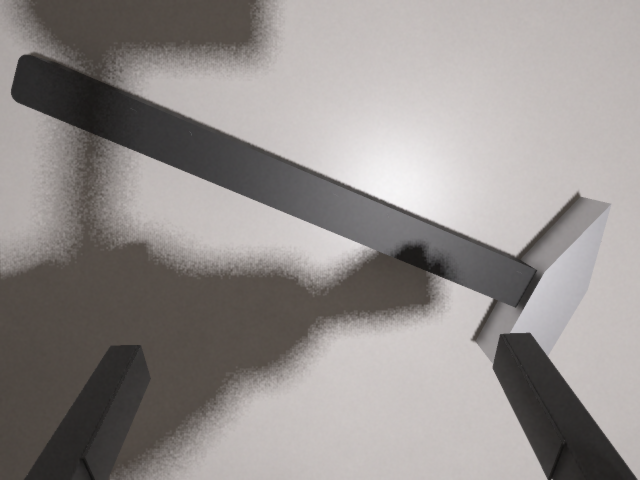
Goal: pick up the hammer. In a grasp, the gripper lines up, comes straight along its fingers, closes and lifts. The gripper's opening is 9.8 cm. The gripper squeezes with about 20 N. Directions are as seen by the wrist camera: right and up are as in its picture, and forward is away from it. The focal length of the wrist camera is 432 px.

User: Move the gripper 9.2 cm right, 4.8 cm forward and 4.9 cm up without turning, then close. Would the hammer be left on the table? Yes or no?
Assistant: Yes
